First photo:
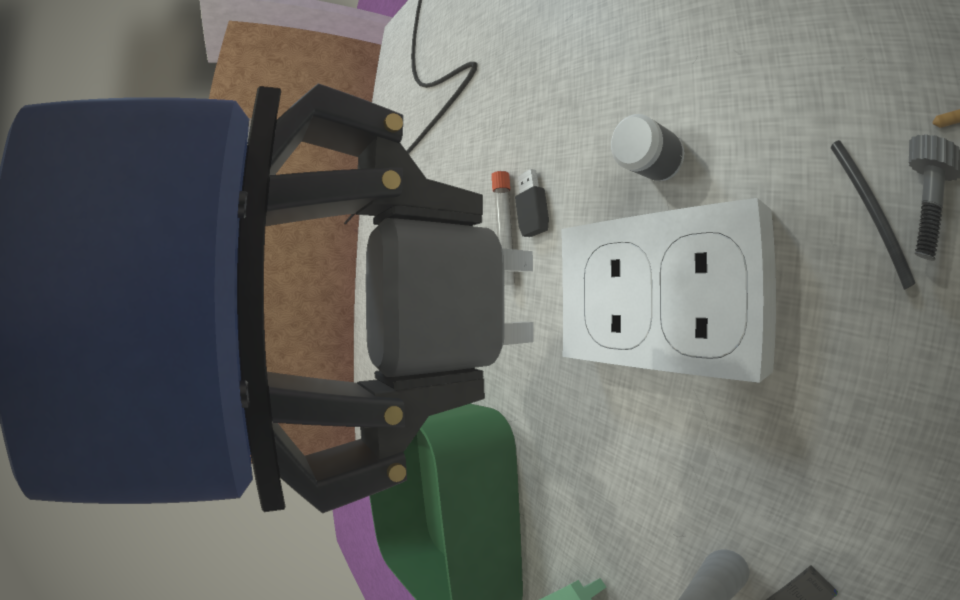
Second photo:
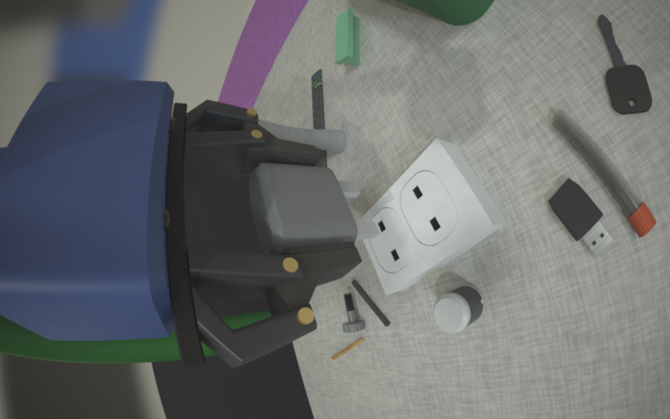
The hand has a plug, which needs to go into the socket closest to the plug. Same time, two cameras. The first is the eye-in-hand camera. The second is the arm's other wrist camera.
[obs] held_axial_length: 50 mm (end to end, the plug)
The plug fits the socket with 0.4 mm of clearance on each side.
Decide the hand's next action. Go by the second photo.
It's lined up and straight, so push it straight in.
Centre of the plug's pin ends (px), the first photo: (530, 296)
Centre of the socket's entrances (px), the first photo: (616, 296)
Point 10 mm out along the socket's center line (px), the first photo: (600, 296)
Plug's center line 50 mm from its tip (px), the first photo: (375, 297)
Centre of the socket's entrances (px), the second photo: (426, 207)
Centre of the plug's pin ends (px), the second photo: (365, 208)
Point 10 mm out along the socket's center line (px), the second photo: (415, 207)
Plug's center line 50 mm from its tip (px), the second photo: (260, 210)
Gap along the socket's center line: 46.1 mm
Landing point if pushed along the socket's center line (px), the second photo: (425, 208)
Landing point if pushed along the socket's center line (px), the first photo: (616, 296)
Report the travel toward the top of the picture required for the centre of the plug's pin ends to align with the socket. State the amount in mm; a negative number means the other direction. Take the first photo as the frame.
0.0
